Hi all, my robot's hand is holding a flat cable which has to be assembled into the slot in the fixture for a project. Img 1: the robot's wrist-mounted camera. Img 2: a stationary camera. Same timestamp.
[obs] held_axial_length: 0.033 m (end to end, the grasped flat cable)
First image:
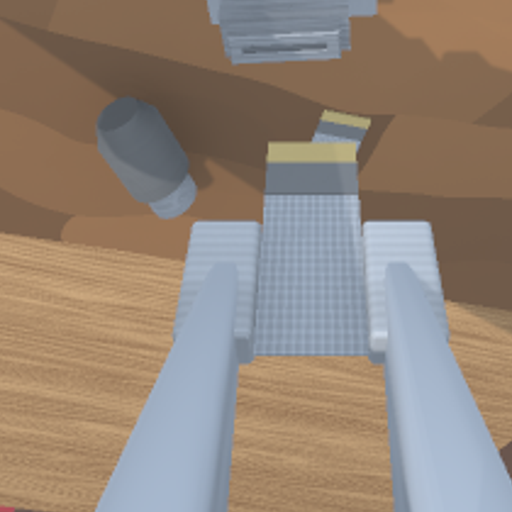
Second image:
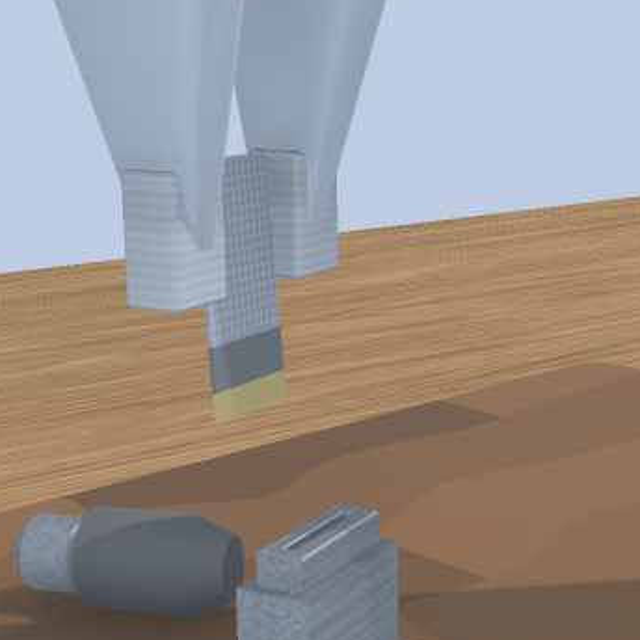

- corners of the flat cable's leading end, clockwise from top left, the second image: (215, 424), (282, 397), (286, 398), (219, 424)
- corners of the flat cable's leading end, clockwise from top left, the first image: (268, 142), (354, 142), (354, 144), (269, 144)
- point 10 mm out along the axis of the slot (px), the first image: (282, 86)
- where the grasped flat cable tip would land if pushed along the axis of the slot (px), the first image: (312, 75)
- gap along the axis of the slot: 17.2 mm
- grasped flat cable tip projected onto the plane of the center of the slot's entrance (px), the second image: (255, 532)
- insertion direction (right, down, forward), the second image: [0.01, 0.96, 0.29]

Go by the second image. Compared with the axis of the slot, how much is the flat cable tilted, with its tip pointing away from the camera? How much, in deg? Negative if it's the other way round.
-2

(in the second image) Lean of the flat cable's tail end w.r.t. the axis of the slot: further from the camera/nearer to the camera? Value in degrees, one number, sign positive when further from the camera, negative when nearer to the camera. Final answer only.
2
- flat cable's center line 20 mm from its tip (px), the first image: (311, 255)

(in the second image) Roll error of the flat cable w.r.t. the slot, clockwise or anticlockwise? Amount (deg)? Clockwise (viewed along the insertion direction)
4 degrees clockwise
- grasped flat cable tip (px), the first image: (311, 143)
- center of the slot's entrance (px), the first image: (284, 49)
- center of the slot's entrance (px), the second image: (319, 529)

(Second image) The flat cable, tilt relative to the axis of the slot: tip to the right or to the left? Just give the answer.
right

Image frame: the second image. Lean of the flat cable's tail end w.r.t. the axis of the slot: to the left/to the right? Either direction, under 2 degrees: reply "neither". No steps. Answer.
left
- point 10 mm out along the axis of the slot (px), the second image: (318, 459)
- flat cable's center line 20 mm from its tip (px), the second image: (238, 260)
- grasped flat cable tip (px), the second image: (251, 410)

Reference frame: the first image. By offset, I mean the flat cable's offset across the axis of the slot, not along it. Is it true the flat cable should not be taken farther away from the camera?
Yes

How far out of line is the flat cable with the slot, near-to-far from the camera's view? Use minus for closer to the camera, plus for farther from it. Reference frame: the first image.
+6.7 mm

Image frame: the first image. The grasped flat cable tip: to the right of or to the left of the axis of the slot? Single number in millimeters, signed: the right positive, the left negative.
5.6
